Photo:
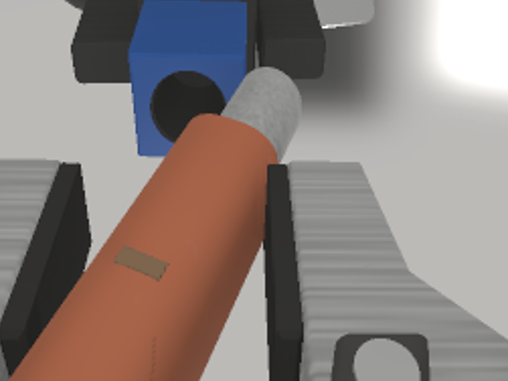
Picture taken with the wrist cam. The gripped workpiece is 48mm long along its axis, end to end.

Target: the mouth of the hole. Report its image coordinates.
(188, 110)
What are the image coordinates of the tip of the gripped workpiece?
(271, 101)
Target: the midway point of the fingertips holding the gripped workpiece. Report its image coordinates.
(176, 202)
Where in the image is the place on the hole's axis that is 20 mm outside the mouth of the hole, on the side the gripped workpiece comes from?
(171, 228)
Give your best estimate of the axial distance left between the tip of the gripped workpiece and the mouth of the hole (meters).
0.0017 m
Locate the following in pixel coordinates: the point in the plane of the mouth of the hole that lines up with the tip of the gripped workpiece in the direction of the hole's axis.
(271, 93)
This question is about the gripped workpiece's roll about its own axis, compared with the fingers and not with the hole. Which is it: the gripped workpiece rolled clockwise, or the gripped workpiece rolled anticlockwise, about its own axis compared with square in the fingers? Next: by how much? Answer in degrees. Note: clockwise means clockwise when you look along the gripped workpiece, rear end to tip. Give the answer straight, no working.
Anticlockwise, 1 degree
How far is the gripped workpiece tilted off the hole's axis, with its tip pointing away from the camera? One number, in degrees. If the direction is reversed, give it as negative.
-4
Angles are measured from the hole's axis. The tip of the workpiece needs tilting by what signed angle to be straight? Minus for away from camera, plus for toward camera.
-4°
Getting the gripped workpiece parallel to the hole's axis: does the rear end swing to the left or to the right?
Right
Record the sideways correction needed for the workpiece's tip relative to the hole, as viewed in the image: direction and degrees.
Left, 22°
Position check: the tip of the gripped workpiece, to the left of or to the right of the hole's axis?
Right
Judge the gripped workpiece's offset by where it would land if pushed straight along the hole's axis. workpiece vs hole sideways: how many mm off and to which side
11.3 mm, right
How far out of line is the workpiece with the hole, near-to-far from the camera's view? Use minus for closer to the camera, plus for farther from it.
-4.0 mm
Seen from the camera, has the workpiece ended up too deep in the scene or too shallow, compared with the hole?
Too shallow
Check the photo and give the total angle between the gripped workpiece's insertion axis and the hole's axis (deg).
22 degrees
